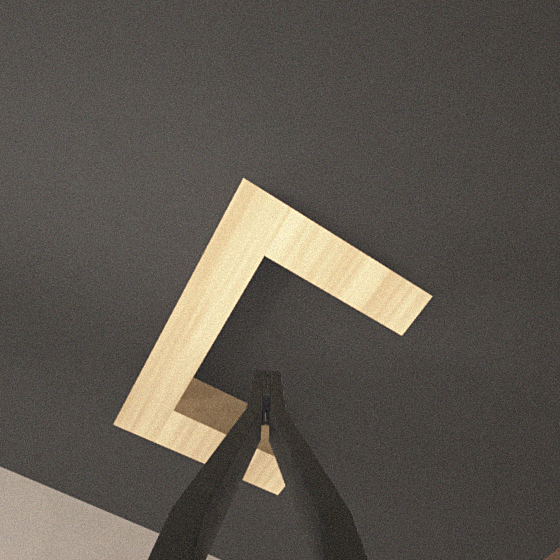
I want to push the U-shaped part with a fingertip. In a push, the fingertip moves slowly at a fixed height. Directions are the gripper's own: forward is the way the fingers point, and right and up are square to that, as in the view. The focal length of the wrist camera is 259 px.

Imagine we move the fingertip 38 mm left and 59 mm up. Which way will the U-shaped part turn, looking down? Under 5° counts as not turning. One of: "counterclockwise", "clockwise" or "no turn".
no turn

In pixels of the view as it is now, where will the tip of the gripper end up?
[197, 283]

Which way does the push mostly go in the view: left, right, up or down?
up

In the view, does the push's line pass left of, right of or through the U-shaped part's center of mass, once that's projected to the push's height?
Through it

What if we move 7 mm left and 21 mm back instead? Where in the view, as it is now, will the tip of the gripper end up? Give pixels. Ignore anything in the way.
[252, 412]
